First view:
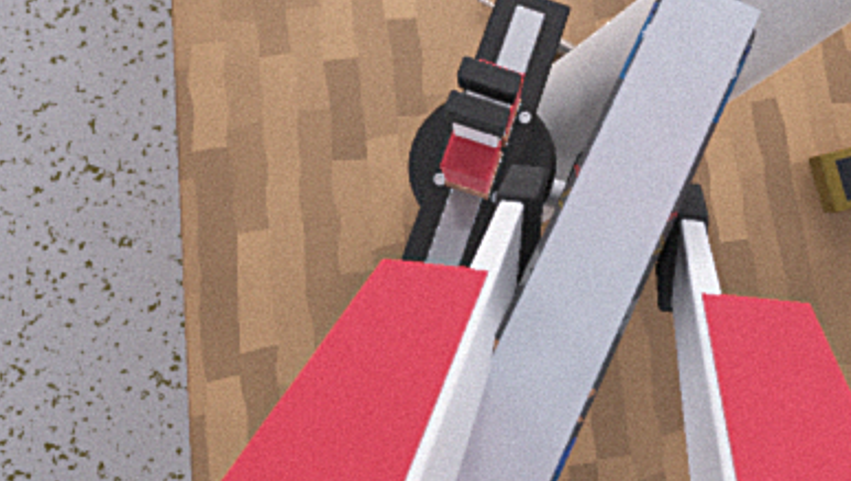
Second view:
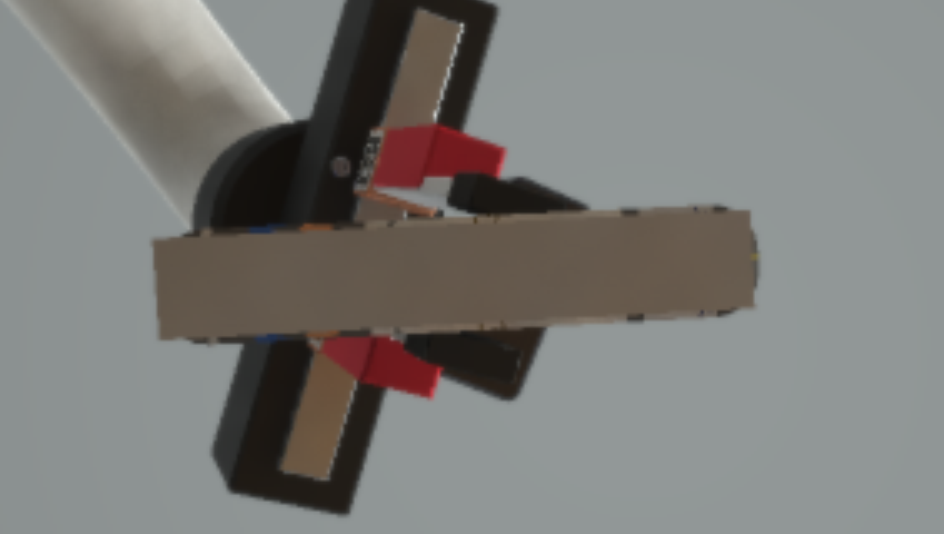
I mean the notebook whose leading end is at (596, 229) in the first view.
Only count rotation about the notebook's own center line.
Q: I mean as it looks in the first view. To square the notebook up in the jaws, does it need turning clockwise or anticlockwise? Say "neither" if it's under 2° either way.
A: Anticlockwise

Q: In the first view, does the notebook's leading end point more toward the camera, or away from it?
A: Away

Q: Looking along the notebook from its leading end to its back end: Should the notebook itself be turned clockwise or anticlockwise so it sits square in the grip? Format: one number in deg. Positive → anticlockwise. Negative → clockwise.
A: -20
